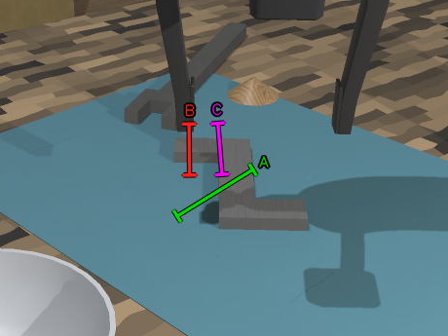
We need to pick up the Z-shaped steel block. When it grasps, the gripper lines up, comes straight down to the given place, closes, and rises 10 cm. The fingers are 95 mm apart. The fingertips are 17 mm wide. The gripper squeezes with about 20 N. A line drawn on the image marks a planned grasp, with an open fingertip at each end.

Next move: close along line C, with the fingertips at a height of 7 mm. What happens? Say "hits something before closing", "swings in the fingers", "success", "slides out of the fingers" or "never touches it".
hits something before closing
